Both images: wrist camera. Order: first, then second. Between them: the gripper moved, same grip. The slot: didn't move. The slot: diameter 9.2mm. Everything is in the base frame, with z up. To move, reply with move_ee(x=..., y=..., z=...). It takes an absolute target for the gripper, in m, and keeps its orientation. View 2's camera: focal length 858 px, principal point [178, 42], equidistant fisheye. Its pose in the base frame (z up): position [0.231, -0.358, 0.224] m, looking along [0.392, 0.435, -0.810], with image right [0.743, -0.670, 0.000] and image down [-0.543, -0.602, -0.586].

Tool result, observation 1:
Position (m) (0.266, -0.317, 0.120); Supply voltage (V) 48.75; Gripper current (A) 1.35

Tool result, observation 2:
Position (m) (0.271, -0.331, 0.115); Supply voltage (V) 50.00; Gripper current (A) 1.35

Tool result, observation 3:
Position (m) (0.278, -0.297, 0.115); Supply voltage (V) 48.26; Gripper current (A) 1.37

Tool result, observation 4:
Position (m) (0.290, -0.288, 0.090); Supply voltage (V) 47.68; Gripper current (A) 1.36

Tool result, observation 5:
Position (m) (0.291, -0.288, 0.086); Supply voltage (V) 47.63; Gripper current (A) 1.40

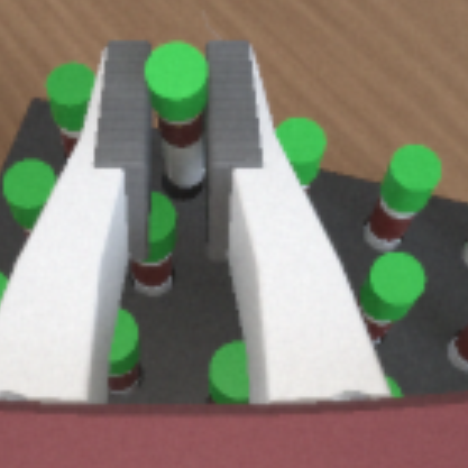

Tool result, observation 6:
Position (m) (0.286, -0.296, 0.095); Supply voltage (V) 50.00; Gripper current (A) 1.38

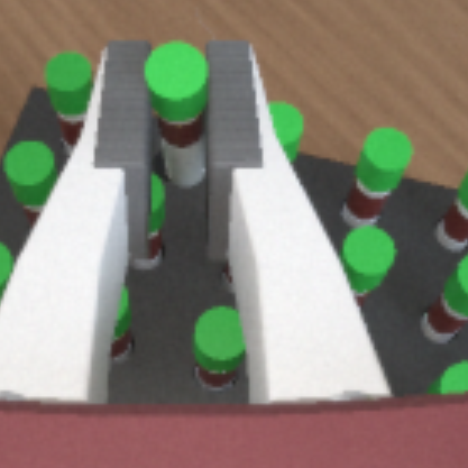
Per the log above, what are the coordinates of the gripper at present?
(0.286, -0.296, 0.095)
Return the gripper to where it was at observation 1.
move_ee(x=0.266, y=-0.317, z=0.120)
